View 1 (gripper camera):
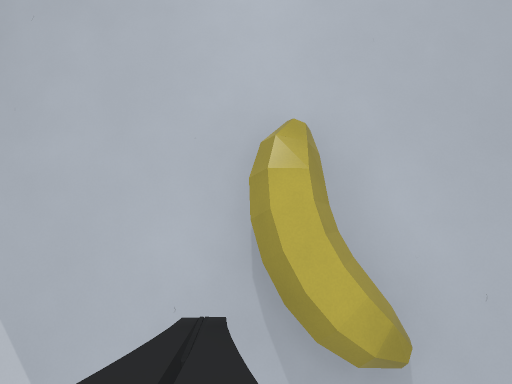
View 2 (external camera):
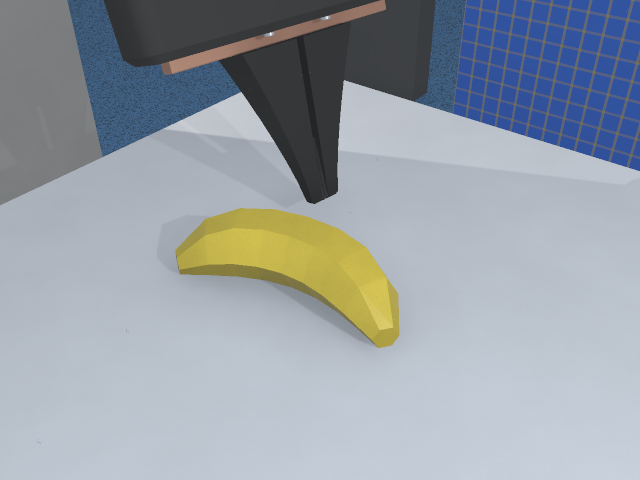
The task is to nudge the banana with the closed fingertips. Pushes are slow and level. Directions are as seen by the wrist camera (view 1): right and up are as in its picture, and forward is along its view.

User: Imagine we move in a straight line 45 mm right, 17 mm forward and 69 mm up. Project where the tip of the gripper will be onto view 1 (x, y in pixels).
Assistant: (310, 155)

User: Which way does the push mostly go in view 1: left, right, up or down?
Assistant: up

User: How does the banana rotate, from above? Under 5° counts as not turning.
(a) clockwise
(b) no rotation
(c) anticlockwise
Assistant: a
